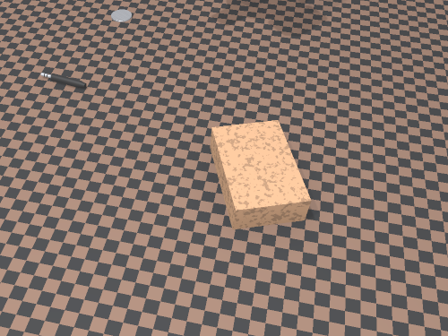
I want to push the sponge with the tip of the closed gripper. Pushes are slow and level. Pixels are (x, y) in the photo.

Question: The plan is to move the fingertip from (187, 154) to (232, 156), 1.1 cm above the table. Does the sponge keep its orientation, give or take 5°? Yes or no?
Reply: No
